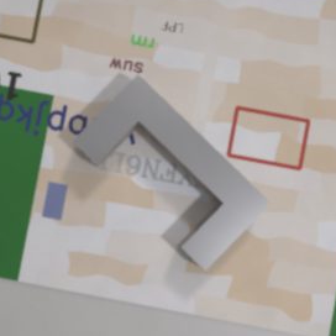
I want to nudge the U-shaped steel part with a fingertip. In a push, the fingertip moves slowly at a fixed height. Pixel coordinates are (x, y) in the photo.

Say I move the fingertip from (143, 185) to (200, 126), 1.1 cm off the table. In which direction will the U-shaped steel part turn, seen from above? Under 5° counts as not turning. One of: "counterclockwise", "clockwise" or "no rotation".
clockwise
